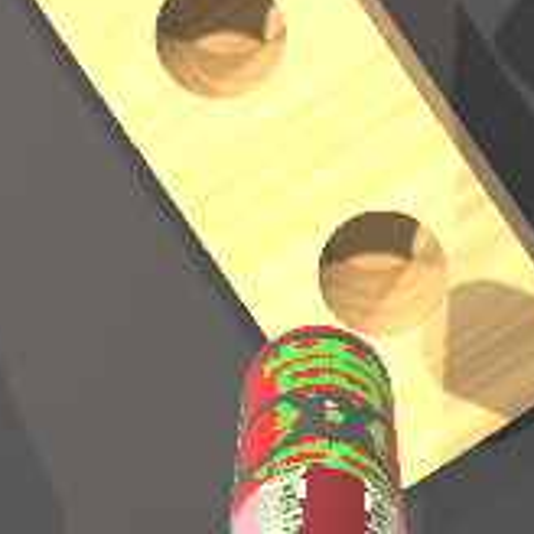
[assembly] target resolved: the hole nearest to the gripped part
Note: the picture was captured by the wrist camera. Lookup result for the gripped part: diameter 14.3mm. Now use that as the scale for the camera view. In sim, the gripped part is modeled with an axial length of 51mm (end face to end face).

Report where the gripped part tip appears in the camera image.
[318, 395]
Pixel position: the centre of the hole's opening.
[382, 273]
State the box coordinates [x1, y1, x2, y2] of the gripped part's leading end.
[243, 323, 392, 468]
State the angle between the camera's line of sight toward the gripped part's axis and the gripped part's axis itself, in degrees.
27
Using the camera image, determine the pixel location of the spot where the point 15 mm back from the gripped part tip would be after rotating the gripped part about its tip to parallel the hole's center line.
[318, 480]
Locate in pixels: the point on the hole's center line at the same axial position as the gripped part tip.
[395, 395]
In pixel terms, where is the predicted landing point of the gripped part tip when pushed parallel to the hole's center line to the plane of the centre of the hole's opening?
[318, 273]
